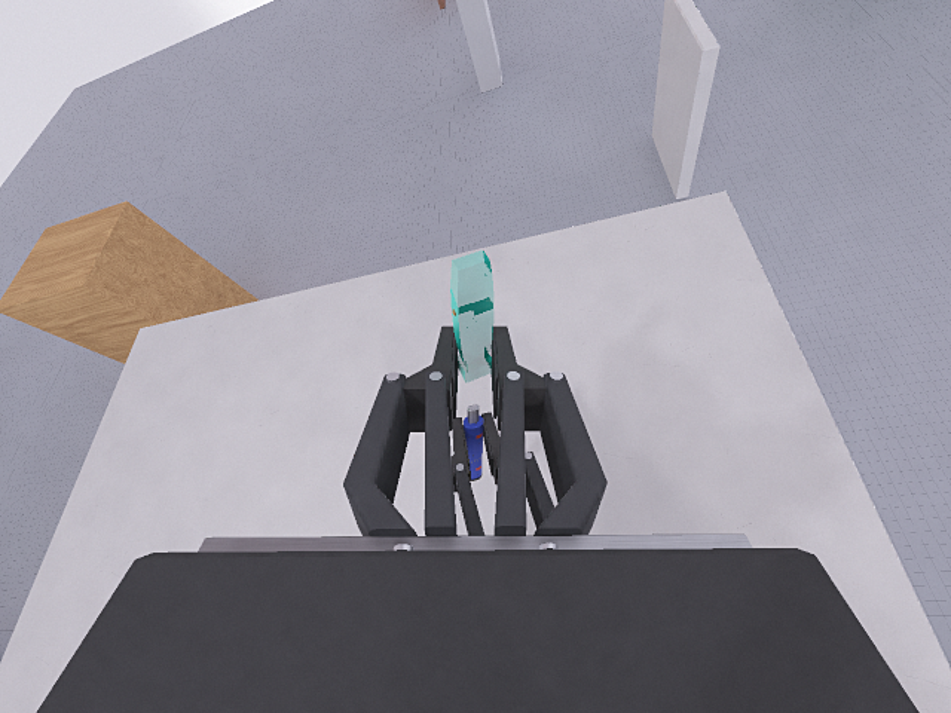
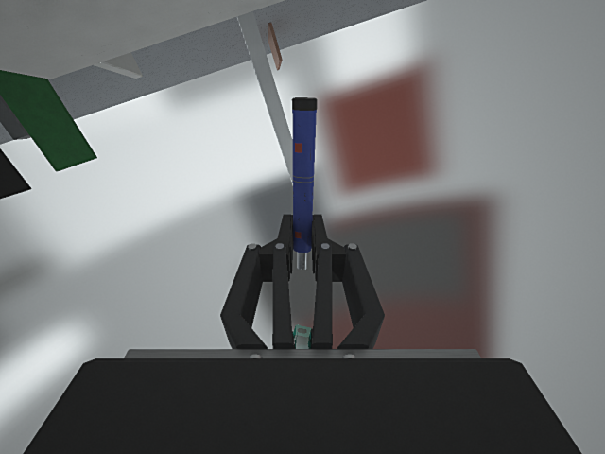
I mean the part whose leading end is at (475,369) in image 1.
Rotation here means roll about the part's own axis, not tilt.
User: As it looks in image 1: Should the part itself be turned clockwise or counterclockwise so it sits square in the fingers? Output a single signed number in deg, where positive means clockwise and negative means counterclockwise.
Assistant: 24

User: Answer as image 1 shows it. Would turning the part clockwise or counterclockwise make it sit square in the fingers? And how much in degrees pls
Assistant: 24 degrees clockwise

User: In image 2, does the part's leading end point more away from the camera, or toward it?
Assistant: Toward

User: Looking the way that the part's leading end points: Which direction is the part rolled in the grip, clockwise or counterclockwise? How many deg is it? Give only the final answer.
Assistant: 24 degrees counterclockwise

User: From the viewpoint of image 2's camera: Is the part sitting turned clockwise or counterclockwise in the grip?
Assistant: Clockwise
